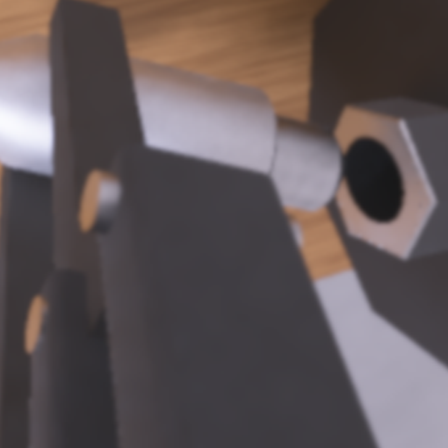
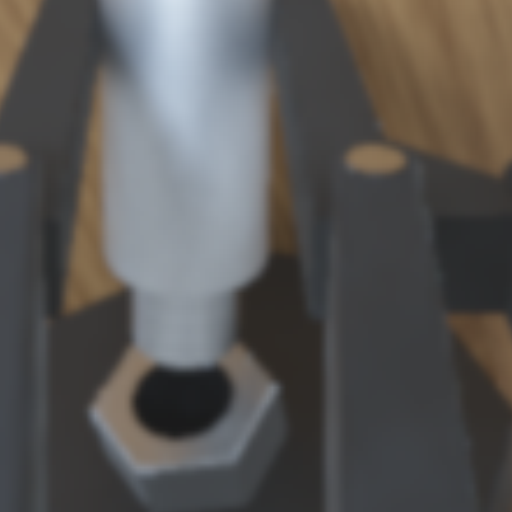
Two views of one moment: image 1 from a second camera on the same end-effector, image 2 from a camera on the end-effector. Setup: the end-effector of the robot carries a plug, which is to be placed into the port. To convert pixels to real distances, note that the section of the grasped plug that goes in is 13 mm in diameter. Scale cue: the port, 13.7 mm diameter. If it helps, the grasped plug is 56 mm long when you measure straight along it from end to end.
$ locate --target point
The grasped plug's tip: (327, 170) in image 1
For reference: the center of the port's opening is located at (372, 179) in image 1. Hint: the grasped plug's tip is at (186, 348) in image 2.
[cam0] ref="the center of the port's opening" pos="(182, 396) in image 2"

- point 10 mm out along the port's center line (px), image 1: (319, 189)
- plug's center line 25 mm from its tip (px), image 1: (175, 134)
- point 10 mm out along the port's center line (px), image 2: (168, 351)
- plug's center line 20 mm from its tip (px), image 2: (186, 208)
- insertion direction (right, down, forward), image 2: [0.18, 0.78, 0.60]
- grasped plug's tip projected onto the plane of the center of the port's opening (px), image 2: (197, 384)
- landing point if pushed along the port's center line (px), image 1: (370, 163)
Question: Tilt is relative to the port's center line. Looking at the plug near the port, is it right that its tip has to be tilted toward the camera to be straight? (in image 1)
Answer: No
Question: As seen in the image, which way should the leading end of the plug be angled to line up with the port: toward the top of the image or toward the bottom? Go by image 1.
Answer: top
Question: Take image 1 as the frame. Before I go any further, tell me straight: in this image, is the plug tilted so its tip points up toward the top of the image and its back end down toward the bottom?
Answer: No
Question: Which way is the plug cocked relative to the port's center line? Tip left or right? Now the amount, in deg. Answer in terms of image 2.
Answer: 14° left
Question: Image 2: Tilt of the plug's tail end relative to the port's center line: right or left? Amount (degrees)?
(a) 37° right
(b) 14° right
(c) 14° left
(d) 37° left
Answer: b
